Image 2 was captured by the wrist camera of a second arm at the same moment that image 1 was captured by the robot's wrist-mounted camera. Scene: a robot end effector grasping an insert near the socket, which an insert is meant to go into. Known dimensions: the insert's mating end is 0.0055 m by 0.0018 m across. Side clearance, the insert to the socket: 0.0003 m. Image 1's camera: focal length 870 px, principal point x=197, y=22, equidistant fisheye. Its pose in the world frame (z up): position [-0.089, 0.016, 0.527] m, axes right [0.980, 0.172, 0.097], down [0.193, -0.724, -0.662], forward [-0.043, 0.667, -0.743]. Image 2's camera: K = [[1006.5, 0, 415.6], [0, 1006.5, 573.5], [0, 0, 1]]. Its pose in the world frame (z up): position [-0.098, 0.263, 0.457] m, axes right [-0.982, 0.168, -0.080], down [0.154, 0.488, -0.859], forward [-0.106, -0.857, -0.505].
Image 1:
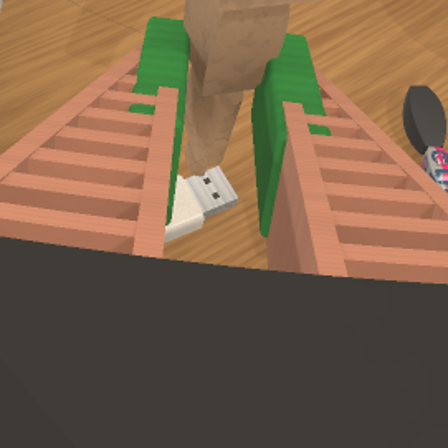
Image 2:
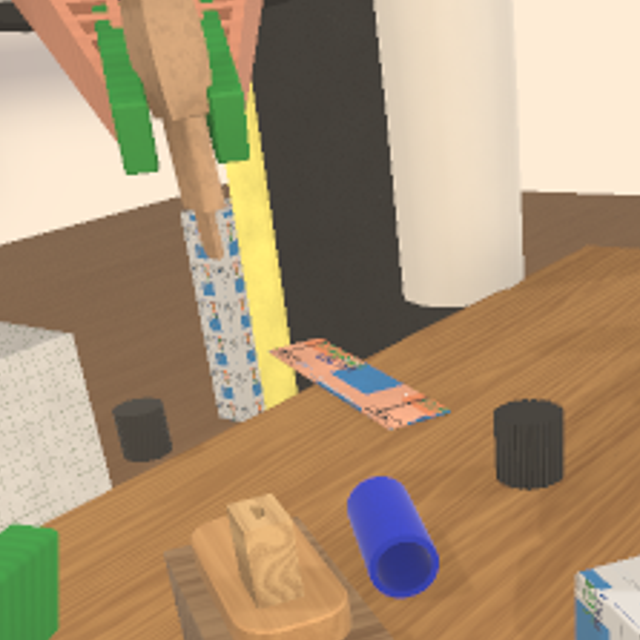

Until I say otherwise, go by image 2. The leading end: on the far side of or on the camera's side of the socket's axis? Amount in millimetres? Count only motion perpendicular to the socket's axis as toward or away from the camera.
2.2 mm to the camera's side

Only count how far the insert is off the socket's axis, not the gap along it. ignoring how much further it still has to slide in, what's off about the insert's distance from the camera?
it's too close

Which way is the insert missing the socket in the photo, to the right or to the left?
It's missing it to the right.

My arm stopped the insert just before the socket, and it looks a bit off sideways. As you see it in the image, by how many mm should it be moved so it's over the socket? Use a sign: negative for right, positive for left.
+0.6 mm

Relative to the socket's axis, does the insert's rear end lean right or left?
left

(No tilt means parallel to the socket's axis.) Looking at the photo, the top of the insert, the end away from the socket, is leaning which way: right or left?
left

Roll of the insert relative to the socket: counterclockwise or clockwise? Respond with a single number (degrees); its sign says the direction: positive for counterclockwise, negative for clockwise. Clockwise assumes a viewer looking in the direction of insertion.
12

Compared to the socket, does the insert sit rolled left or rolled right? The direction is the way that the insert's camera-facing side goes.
right
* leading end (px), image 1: x=192, y=165
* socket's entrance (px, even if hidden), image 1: x=170, y=311
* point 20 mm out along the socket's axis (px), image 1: x=178, y=267
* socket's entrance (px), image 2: x=258, y=511
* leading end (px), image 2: x=216, y=258
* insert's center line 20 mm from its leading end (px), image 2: x=186, y=132
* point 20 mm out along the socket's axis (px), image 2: x=241, y=416
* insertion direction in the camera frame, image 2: [0.08, 0.86, 0.51]
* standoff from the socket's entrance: 49.5 mm
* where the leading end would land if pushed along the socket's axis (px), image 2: x=262, y=516
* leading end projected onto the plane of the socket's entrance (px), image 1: x=168, y=300

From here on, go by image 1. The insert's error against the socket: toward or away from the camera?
Away

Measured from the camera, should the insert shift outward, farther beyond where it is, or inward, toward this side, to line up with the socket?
Inward
